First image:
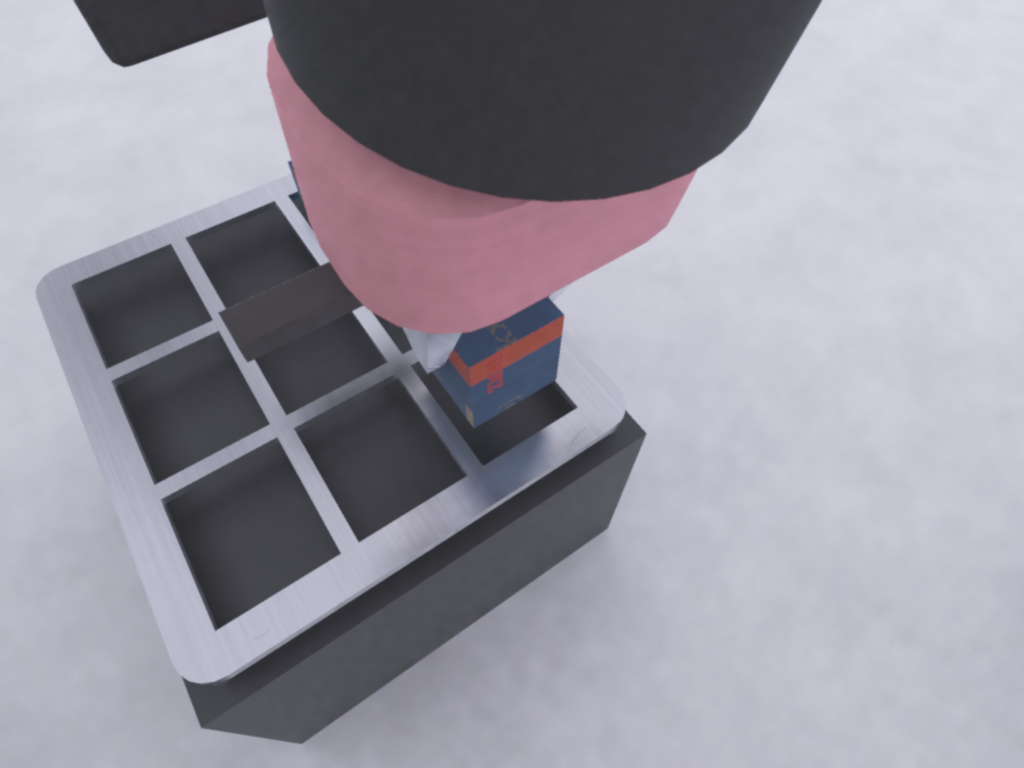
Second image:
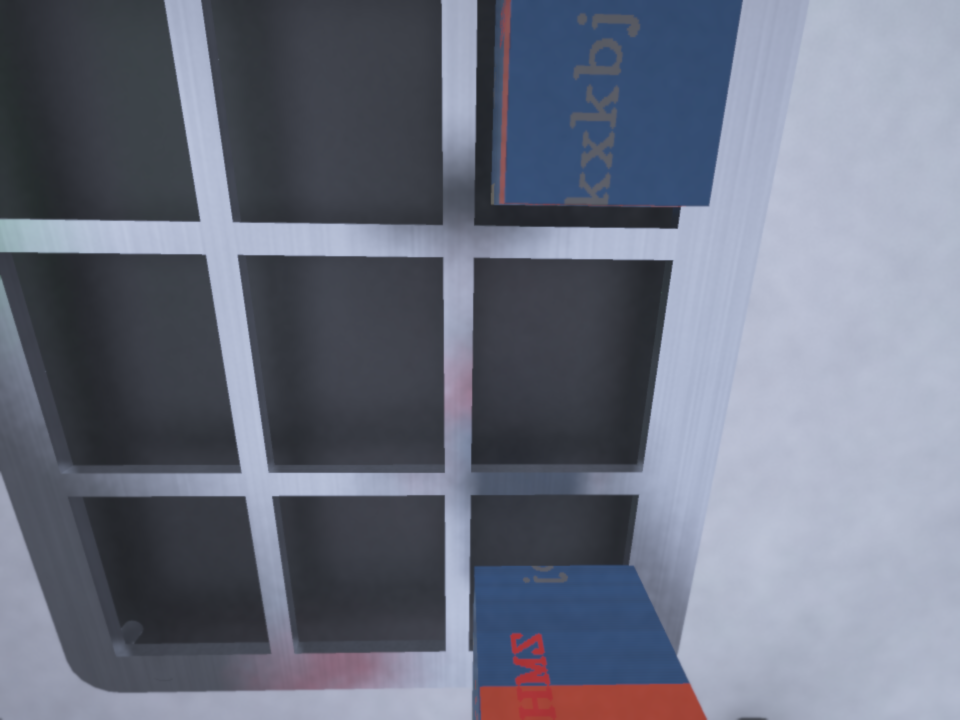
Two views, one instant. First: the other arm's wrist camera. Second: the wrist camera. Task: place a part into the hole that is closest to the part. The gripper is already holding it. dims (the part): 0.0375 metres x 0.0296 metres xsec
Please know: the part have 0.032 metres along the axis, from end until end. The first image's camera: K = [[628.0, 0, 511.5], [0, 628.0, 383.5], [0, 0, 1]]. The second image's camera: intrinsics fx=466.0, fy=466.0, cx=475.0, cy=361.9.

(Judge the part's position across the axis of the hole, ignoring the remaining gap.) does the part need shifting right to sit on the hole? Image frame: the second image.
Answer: yes
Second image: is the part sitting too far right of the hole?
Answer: no
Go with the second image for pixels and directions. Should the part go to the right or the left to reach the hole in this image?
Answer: The right
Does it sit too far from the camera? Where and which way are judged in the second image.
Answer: No.
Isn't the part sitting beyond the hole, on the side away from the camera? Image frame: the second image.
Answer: No
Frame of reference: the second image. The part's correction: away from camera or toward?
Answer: Away from the camera.
